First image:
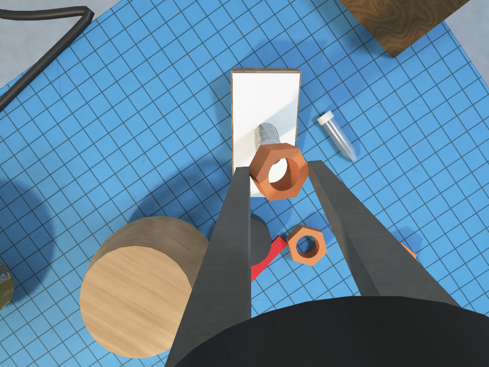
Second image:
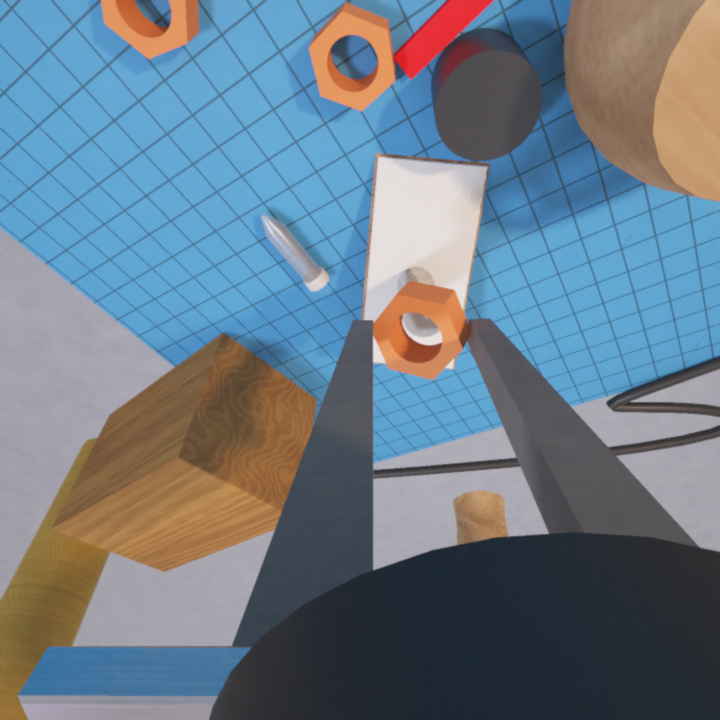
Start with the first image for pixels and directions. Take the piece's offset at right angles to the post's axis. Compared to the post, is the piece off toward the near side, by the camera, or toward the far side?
Toward the far side, 3.7 mm.
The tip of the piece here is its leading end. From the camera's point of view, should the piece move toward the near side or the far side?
Toward the near side.
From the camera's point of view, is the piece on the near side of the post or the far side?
The far side.
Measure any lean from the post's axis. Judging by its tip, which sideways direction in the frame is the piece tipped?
Left
